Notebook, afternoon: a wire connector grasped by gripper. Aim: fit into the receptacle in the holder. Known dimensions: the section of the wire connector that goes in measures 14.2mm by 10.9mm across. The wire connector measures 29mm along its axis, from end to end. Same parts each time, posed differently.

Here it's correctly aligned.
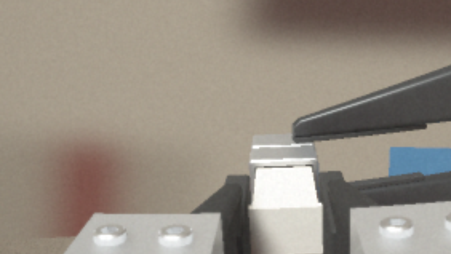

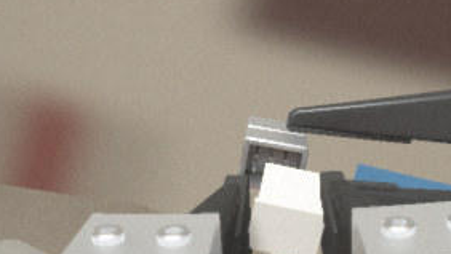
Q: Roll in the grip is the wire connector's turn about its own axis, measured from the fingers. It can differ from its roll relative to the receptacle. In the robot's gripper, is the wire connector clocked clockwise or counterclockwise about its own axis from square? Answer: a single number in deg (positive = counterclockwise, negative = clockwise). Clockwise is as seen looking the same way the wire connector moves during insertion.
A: -14.3
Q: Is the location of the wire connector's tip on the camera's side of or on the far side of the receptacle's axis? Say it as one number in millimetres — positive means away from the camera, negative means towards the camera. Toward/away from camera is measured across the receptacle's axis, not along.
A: 2.0
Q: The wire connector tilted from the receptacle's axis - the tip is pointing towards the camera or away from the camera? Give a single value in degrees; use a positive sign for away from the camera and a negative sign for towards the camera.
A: 0.2
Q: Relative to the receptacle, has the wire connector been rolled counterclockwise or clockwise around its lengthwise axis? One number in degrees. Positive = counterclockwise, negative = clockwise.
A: -1.9

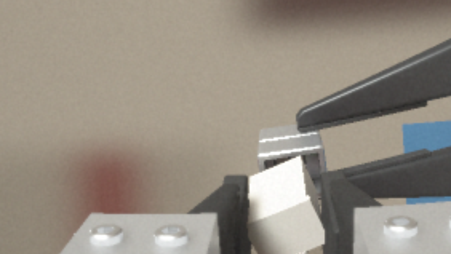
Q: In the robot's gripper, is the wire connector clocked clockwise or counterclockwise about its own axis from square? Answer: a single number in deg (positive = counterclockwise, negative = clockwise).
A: 22.1
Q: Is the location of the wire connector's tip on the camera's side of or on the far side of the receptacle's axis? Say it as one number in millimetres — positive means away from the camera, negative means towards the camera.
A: -0.2
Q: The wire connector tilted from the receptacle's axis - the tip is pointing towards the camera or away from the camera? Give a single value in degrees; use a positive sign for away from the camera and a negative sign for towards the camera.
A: -2.0
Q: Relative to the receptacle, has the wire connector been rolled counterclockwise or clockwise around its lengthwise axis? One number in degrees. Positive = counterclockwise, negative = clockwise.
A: 16.0

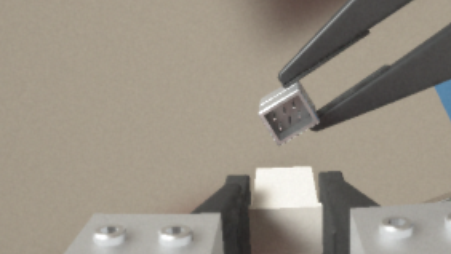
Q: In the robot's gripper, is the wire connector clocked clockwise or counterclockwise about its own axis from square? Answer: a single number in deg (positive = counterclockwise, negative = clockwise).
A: 0.0
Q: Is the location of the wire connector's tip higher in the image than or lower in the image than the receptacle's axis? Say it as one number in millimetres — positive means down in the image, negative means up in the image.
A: 3.1
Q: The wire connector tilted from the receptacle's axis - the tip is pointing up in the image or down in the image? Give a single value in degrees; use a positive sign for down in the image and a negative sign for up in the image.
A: 0.0
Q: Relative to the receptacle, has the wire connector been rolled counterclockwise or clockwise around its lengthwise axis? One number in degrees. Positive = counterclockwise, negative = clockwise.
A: -29.4

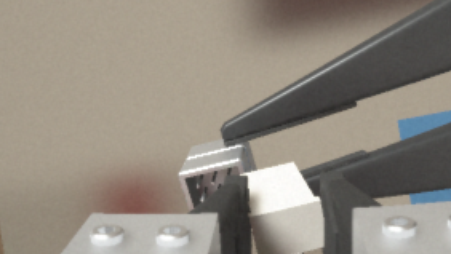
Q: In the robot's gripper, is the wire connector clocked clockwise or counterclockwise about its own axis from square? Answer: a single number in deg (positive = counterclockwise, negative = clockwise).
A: 8.7
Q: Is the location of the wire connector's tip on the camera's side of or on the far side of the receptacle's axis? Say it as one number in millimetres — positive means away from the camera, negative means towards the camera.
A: -5.0
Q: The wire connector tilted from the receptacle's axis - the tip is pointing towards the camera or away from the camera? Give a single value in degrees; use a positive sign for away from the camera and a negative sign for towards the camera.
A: 1.4
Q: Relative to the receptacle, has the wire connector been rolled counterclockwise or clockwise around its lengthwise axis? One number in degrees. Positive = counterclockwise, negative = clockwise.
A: -3.7

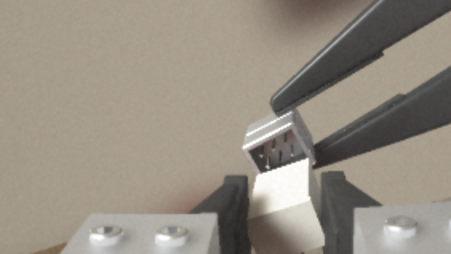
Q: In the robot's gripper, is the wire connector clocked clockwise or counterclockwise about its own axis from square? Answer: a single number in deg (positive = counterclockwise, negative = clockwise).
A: 18.2
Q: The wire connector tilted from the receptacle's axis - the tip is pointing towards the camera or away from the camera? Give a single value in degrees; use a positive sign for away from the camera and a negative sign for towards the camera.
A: -1.1
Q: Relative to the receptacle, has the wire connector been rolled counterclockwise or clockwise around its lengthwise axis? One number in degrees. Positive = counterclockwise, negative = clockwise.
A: -8.1
